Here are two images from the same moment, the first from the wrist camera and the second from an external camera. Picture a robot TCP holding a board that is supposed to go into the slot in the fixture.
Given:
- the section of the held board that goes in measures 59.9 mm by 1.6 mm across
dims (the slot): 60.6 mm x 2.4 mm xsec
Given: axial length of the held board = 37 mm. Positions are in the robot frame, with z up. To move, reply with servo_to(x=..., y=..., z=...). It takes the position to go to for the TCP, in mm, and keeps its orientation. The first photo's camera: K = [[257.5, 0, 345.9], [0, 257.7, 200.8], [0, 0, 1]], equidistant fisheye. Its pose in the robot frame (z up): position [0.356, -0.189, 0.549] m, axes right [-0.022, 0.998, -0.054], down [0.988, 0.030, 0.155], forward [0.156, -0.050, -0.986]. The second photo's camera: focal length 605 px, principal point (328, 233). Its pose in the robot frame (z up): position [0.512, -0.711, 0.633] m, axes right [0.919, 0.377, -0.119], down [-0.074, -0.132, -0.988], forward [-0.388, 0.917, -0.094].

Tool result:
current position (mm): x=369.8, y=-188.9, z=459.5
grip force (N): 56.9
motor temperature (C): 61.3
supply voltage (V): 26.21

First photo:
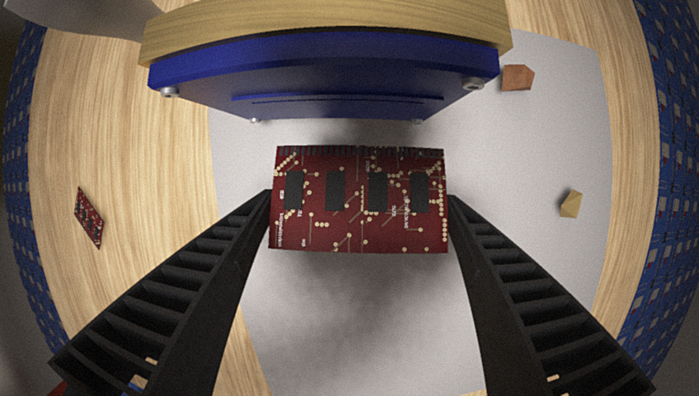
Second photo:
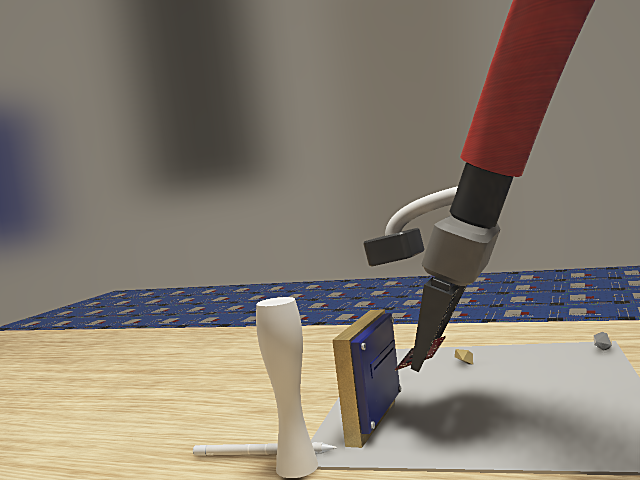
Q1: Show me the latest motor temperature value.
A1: 61.3 C
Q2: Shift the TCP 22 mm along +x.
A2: servo_to(x=391.8, y=-188.9, z=459.5)
